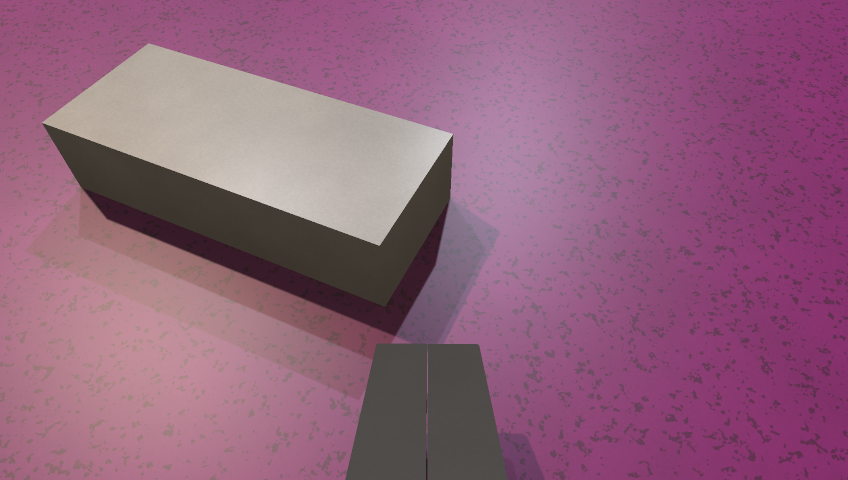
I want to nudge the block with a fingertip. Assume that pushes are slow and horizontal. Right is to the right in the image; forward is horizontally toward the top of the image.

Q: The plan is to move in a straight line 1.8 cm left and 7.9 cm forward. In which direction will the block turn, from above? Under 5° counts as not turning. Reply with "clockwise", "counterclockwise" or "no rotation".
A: counterclockwise
